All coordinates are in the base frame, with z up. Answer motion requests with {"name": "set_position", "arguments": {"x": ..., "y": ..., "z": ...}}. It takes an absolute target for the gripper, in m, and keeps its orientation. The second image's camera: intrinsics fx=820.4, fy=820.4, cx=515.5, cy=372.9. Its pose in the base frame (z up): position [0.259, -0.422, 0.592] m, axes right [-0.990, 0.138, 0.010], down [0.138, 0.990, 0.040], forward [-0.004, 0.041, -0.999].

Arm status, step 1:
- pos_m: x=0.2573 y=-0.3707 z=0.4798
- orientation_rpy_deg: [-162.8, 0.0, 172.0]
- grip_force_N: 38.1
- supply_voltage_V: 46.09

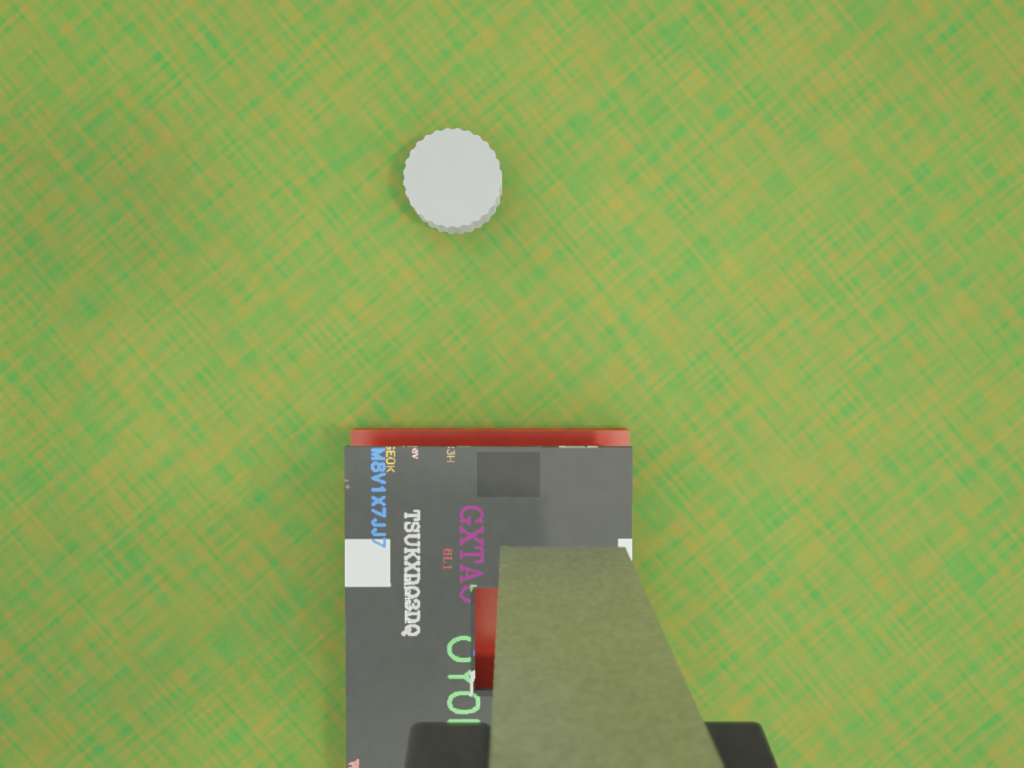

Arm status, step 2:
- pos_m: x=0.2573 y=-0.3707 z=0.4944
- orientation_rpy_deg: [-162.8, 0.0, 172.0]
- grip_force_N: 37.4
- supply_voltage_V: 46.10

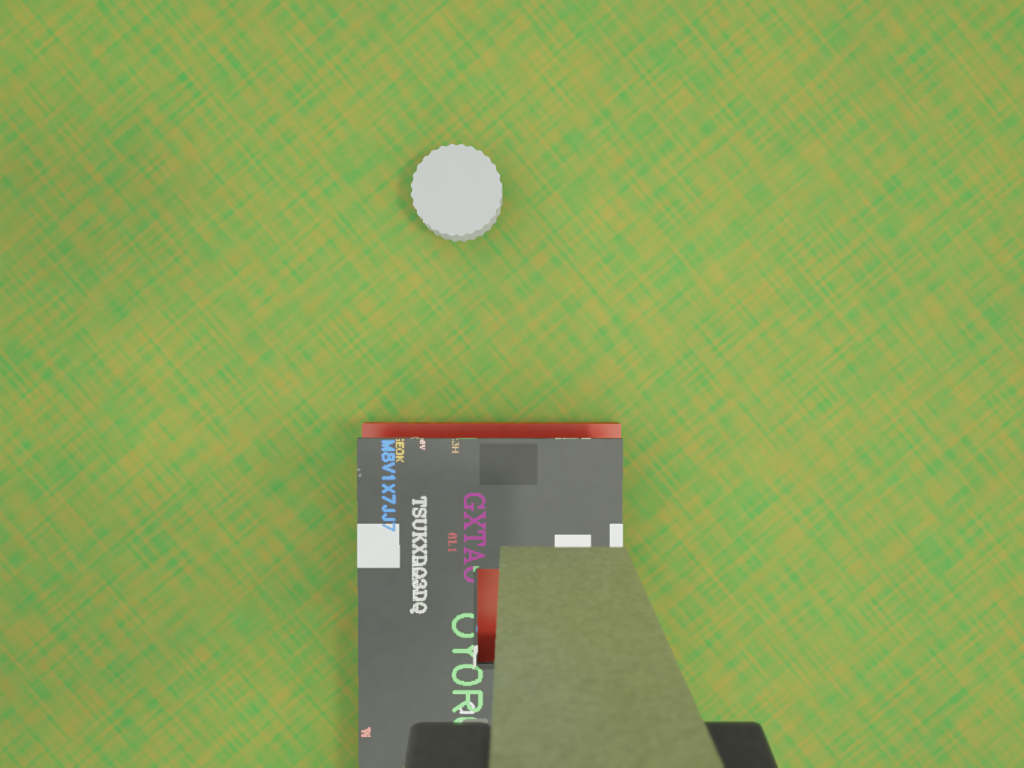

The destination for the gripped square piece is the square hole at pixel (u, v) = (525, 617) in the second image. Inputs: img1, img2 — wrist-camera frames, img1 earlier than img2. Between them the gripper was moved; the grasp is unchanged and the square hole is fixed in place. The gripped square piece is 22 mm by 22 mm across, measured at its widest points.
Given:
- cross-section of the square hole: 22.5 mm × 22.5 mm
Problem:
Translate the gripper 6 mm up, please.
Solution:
{"name": "set_position", "arguments": {"x": 0.2573, "y": -0.3707, "z": 0.5004}}

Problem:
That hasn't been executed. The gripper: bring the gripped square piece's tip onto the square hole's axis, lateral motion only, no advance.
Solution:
{"name": "set_position", "arguments": {"x": 0.2652, "y": -0.3544, "z": 0.4944}}
